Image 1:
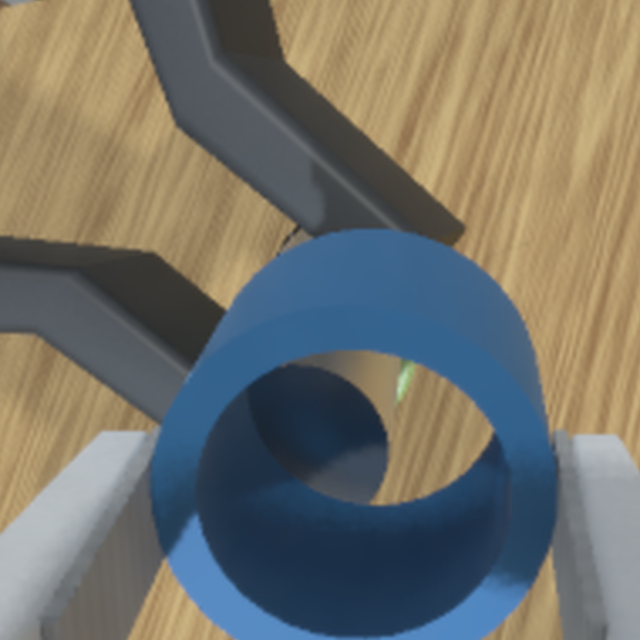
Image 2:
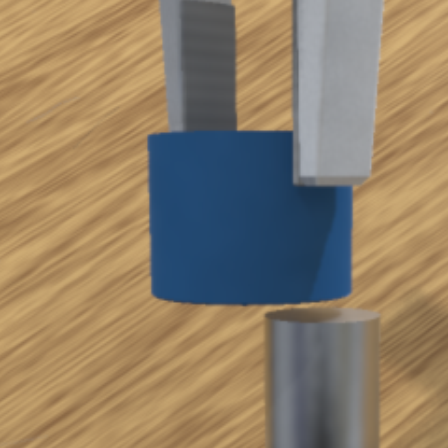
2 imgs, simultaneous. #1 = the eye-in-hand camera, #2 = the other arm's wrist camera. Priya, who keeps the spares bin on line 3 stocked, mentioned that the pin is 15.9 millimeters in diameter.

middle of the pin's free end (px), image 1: (297, 450)
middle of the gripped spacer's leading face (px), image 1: (374, 388)
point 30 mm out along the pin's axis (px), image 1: (241, 635)
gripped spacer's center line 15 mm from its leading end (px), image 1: (361, 461)
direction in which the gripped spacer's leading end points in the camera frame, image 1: [0.00, -0.30, 0.95]
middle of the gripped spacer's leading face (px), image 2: (252, 293)
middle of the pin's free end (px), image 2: (322, 314)
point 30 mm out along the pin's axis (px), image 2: (322, 90)
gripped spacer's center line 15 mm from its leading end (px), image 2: (251, 183)
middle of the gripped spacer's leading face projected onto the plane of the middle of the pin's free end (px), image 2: (252, 313)
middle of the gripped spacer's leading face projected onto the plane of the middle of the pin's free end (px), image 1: (376, 377)
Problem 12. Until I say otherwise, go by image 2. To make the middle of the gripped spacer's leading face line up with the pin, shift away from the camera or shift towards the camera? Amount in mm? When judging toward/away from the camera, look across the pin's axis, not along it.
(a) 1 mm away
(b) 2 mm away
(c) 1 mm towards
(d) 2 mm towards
d
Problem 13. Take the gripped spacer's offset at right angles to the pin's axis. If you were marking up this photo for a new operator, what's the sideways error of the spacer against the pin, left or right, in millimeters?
Left, 10 mm
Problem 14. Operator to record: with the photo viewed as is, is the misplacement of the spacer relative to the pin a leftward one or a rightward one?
Leftward
